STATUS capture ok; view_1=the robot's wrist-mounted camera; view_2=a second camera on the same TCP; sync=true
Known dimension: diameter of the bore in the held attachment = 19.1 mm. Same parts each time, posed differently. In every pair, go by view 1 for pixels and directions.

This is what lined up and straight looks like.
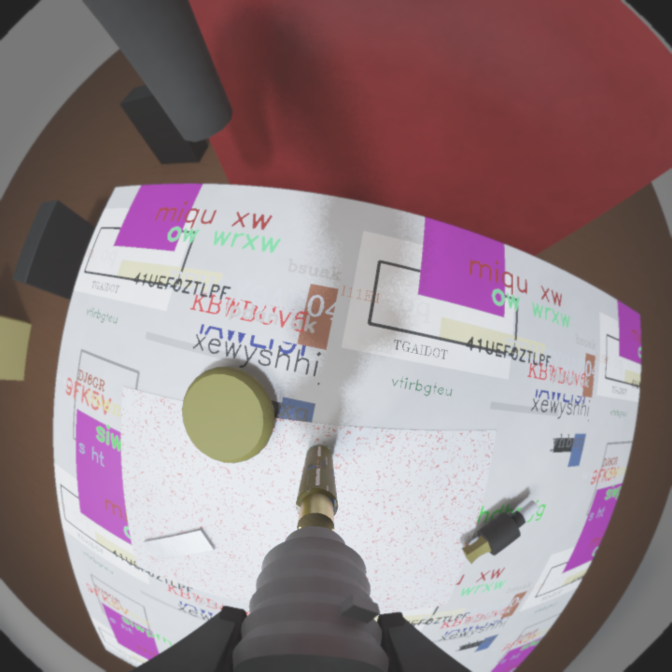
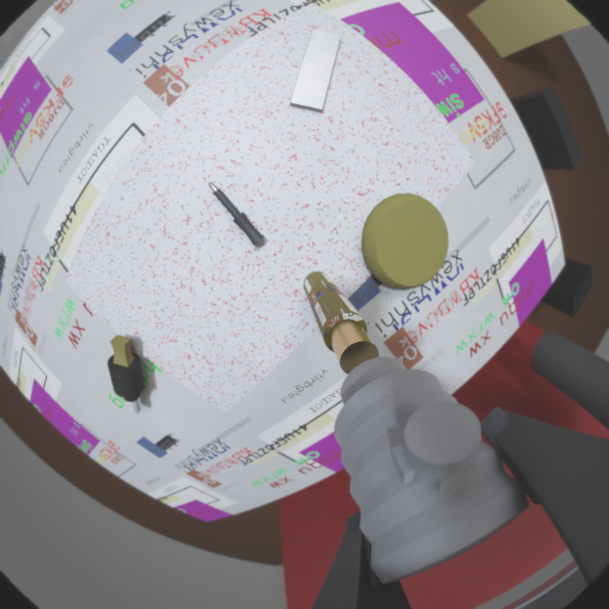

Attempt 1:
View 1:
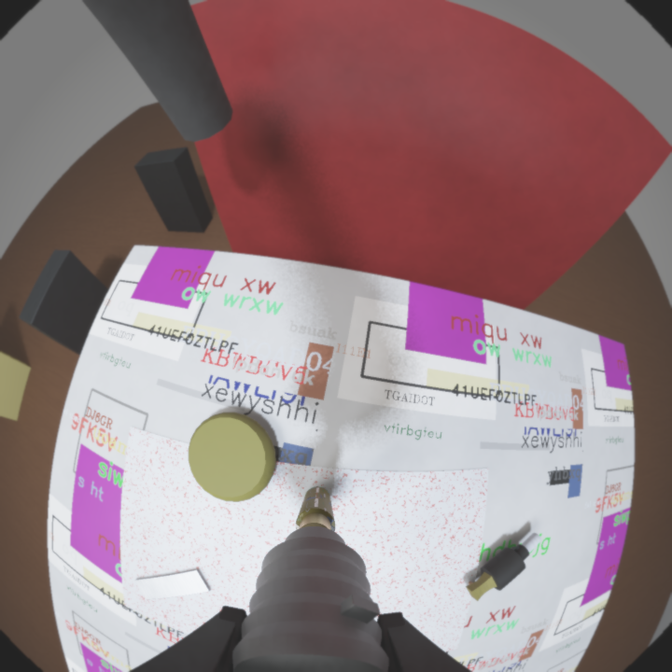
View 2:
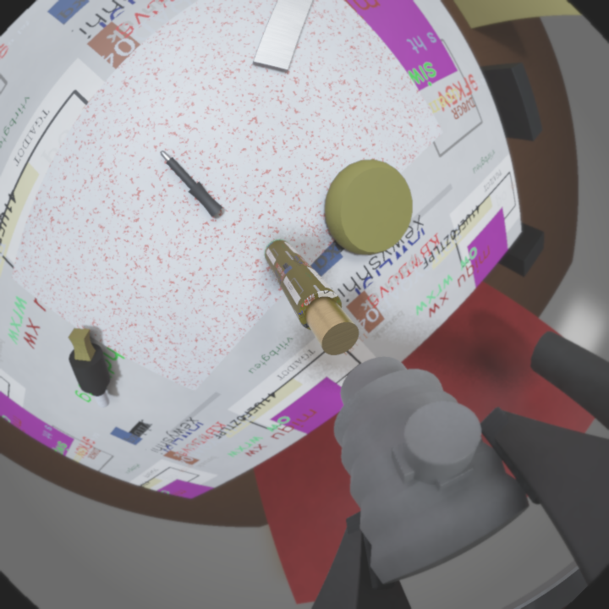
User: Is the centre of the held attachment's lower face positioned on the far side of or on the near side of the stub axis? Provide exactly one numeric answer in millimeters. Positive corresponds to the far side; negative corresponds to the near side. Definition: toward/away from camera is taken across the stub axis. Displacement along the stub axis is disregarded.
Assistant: -3.3

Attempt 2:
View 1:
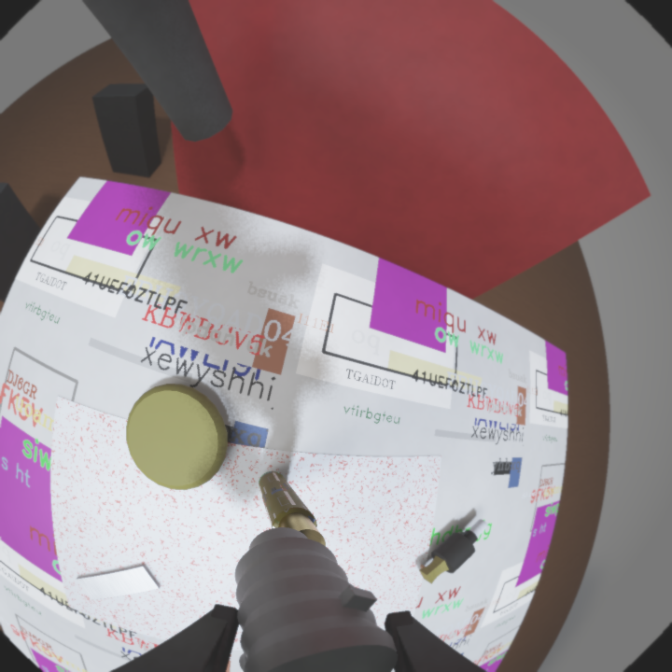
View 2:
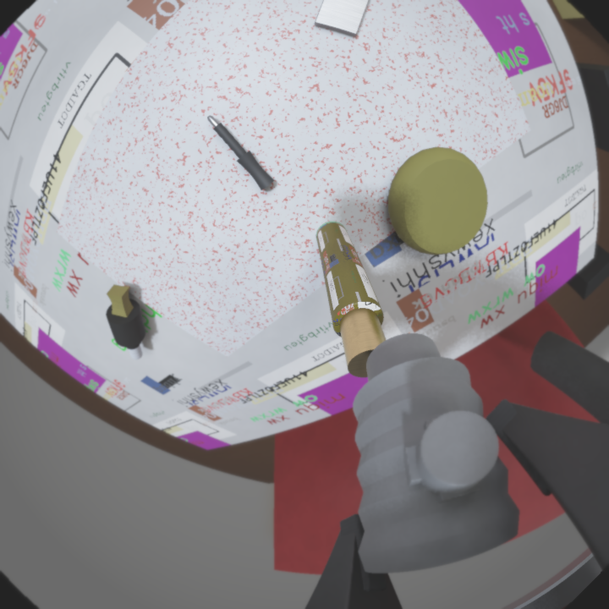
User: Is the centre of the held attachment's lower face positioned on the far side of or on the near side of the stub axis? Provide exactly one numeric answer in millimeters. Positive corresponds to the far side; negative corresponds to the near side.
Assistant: -5.4
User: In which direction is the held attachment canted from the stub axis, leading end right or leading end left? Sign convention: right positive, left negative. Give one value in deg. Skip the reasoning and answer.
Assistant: +3

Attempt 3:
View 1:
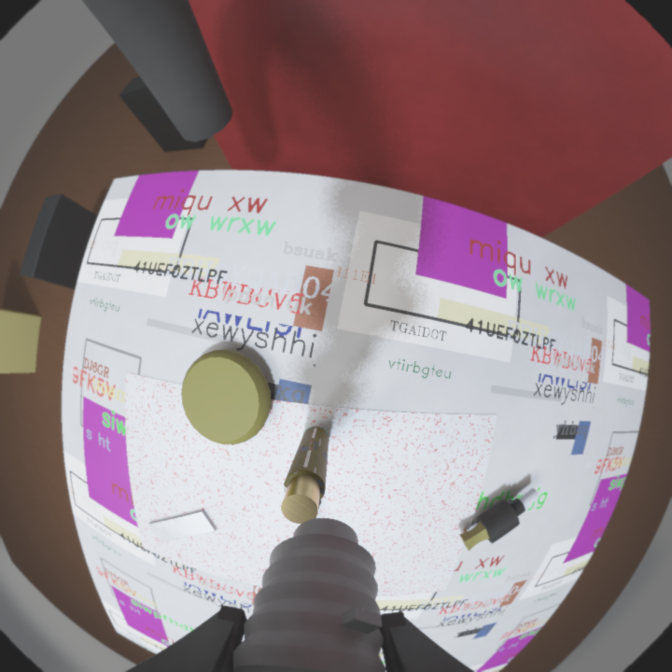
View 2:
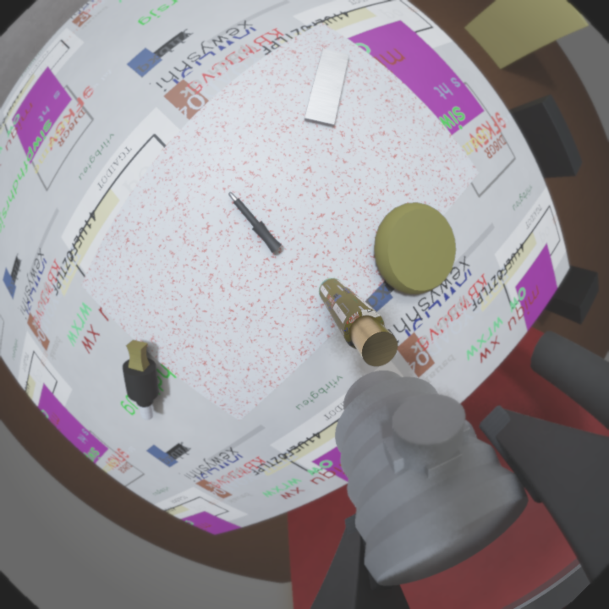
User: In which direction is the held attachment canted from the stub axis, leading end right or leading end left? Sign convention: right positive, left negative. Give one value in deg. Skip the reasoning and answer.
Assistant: +2

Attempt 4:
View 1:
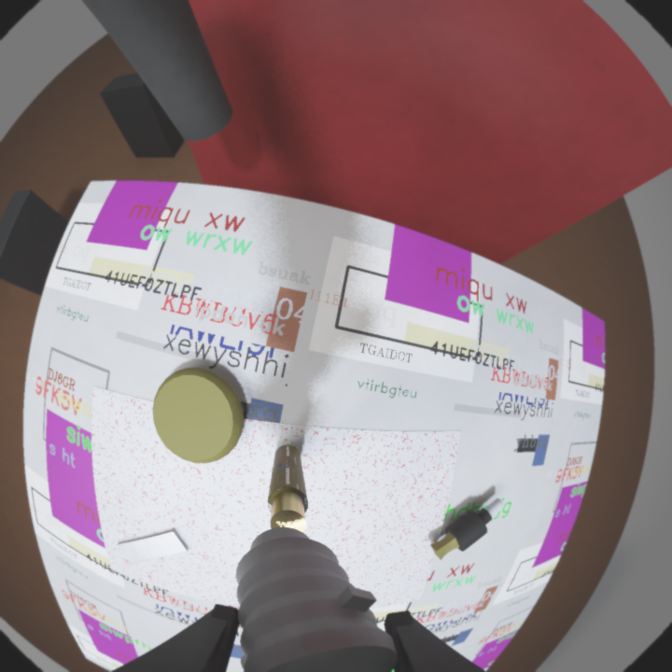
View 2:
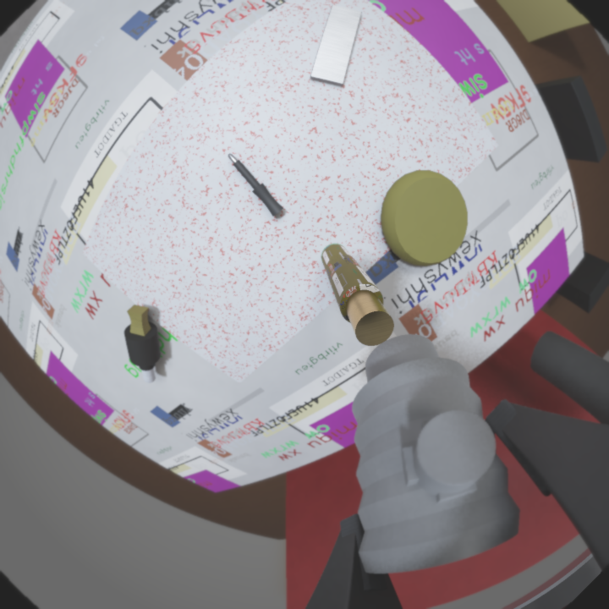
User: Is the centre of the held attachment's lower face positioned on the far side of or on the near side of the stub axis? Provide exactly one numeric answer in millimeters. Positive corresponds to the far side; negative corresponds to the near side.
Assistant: -1.0
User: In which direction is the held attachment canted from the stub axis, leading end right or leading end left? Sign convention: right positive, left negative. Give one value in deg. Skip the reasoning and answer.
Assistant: -9

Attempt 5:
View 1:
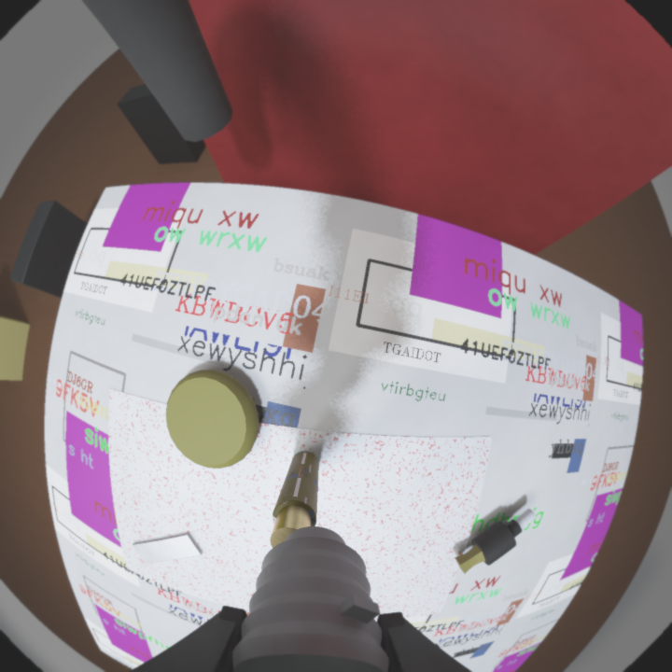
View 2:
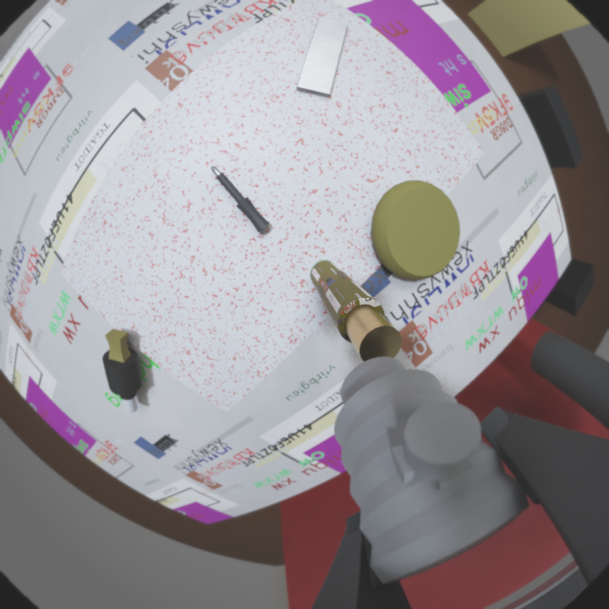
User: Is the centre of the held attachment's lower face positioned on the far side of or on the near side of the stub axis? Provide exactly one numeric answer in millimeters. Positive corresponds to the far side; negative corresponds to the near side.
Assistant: -4.7
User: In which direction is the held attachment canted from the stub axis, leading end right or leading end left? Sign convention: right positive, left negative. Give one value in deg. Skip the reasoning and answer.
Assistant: 0
